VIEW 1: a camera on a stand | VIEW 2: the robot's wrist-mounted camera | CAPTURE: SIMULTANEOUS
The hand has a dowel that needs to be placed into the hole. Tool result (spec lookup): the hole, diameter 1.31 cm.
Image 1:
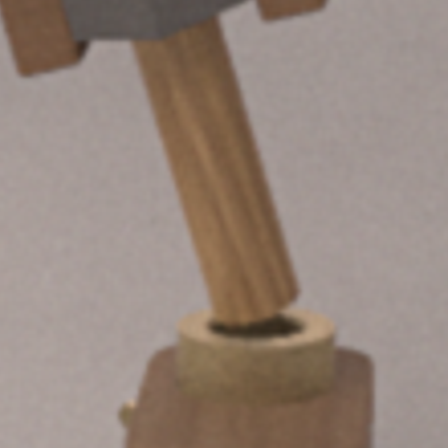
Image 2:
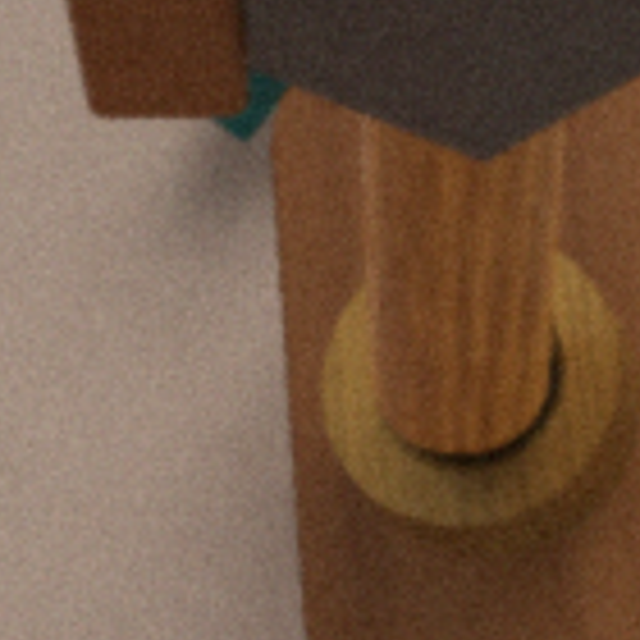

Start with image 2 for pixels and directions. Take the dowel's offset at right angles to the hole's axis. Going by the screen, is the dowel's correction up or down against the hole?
The correction is up on the screen.
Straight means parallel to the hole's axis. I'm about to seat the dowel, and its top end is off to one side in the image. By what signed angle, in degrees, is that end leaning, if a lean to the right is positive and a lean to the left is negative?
15°
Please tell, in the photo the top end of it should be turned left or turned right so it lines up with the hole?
left
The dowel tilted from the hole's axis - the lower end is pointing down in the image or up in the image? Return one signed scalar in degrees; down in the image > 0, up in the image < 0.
11
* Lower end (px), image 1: (257, 302)
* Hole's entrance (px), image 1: (256, 325)
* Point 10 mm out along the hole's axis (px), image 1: (257, 257)
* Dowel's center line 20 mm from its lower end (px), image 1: (219, 176)
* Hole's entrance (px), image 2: (468, 375)
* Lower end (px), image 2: (459, 374)
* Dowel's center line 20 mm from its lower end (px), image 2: (461, 219)
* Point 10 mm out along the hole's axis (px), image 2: (433, 329)
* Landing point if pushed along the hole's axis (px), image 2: (469, 388)
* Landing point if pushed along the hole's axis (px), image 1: (256, 323)
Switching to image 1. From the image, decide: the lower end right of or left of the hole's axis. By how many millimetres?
0.1 mm right
